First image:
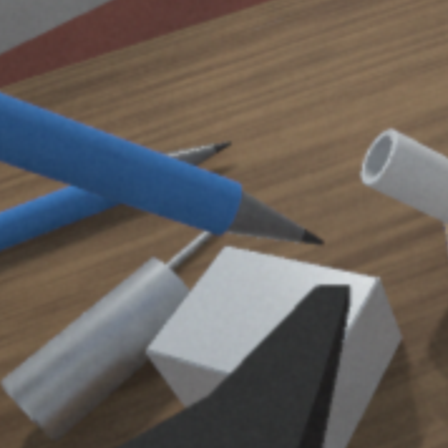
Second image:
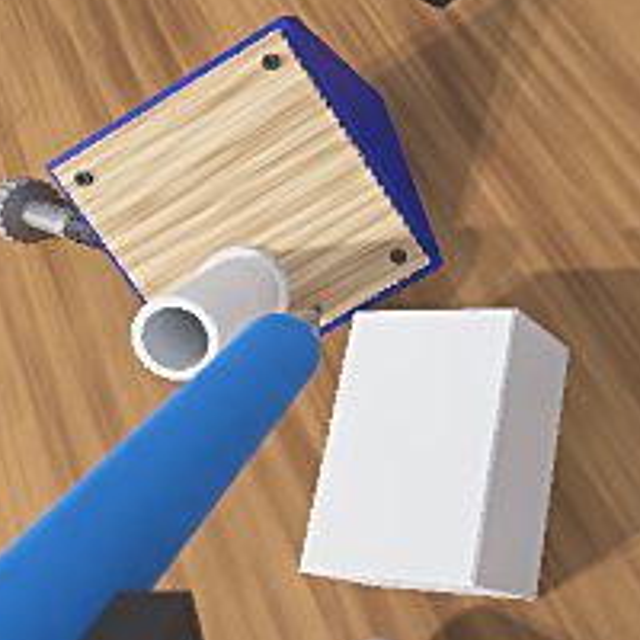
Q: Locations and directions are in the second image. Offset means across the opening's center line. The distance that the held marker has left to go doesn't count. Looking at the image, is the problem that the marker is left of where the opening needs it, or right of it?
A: It's right of it.
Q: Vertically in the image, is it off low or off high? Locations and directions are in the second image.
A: High
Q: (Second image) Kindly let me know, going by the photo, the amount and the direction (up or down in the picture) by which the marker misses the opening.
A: Up, 11 mm
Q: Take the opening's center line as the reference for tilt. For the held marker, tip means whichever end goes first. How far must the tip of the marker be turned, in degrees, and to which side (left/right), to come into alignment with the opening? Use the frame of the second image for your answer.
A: 3 degrees, right
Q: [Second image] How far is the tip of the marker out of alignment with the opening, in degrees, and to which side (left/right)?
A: 3 degrees, left
